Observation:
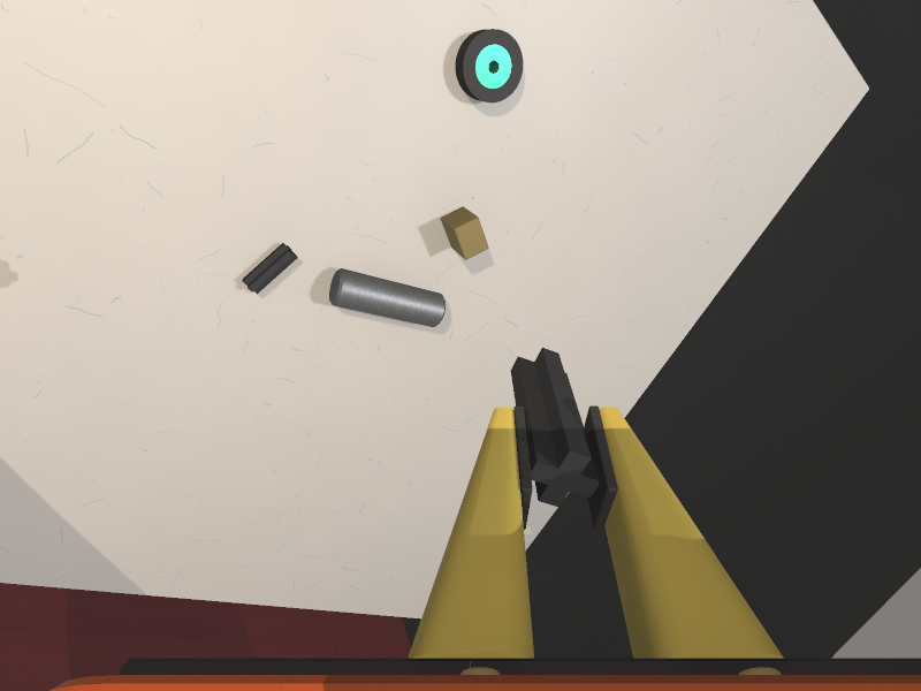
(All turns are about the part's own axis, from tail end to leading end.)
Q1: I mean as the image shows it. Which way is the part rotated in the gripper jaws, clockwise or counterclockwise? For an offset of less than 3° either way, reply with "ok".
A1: clockwise
